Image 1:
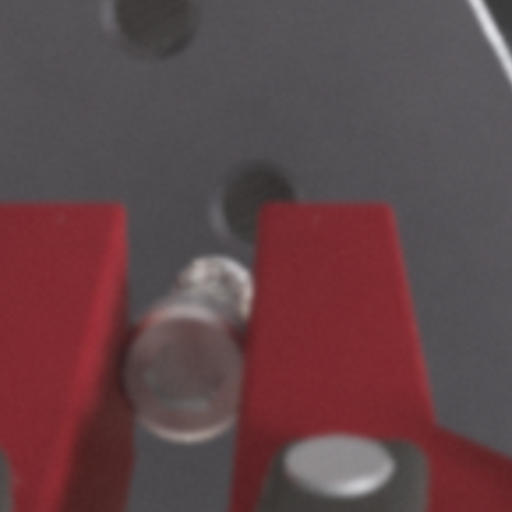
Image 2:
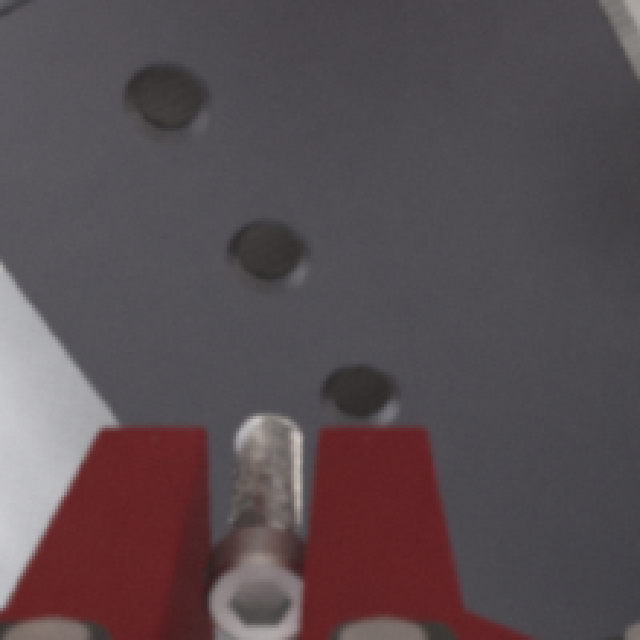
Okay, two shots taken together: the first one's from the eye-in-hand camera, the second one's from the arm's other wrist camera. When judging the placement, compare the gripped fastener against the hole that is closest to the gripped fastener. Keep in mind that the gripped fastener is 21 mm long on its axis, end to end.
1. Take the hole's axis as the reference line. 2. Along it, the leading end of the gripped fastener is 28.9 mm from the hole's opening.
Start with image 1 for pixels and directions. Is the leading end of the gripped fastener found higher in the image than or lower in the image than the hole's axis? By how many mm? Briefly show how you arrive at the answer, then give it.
Leading end at (214, 293), hole at (259, 209)
Gap along the axis ≈ 28.9 mm
Pushed straight in, it lands at (237, 223)
Its miss has a component of 14.6 px down in the image
Scale that way ≈ 13.5 px/mm
Offset = 14.6 / 13.5 = 1.1 mm
Answer: Lower, 1.1 mm
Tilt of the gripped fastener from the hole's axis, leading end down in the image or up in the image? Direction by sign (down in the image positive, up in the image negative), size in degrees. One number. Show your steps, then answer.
Leading end at (214, 293)
20 mm back along its center line: (185, 373)
If it were straight, that would be at (193, 357)
The difference has a component of 15.3 px down in the image
At about 17.62 px/mm, that's 15.3 / 17.62 = 0.9 mm
Its back end leans asin(0.9 / 20) = 3° that way, so its leading end points up in the image
Answer: -3
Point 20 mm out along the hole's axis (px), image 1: (246, 253)
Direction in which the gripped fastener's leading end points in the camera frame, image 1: [0.02, -0.24, 0.97]
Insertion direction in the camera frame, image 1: [0.00, -0.20, 0.98]
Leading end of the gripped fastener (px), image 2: (269, 440)
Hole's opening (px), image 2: (268, 257)
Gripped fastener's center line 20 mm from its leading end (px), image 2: (260, 599)
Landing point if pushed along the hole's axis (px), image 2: (286, 246)
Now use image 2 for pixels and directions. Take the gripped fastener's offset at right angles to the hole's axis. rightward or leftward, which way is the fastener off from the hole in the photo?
rightward
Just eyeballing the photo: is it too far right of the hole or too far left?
It's too far right.
